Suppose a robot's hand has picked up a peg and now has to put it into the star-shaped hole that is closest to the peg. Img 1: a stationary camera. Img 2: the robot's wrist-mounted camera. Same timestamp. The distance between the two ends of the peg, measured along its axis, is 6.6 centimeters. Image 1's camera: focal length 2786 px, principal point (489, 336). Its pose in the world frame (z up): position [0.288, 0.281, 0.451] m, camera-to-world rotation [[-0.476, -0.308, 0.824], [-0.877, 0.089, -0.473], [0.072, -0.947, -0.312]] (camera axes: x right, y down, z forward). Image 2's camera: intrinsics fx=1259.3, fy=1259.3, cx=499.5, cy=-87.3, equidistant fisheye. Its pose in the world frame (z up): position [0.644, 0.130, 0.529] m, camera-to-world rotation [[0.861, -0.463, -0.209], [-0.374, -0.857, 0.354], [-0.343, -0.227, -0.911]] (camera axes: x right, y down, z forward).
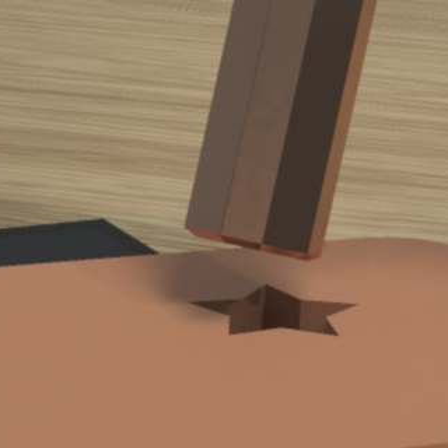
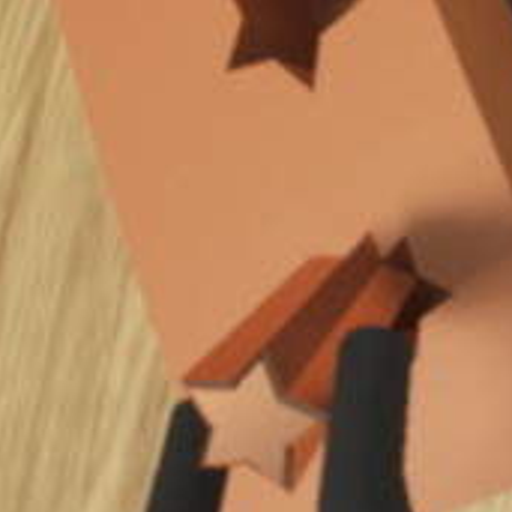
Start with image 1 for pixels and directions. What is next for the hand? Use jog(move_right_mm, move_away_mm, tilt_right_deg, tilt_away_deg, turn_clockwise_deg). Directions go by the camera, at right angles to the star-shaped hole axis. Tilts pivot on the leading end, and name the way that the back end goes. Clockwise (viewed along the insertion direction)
jog(2.8, 1.3, -10, -17, 0)
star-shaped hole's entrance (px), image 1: (276, 311)
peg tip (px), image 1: (254, 249)
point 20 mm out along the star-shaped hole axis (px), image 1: (284, 142)
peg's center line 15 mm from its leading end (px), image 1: (282, 120)
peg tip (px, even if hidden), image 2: (361, 282)
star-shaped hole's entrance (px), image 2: (391, 298)
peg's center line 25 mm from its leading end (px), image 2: (329, 324)
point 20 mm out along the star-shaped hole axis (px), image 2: (330, 306)
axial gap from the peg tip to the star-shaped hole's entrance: 7.7 mm
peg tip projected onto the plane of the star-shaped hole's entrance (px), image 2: (384, 280)
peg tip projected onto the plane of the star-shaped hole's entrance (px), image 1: (251, 314)
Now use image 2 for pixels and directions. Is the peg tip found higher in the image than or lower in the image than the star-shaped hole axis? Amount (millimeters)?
3.0 mm higher
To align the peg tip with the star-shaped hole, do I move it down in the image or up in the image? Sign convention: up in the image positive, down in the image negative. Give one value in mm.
-3.0
